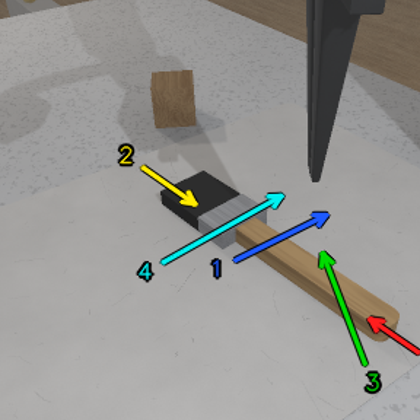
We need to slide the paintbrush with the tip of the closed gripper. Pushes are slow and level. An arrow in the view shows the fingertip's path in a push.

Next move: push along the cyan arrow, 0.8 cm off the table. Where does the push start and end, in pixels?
From [163, 262] to [281, 196]

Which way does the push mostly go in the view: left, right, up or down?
right

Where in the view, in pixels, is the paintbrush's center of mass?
[251, 233]

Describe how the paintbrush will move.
It slides, and turns clockwise by about 35° (seen from above).
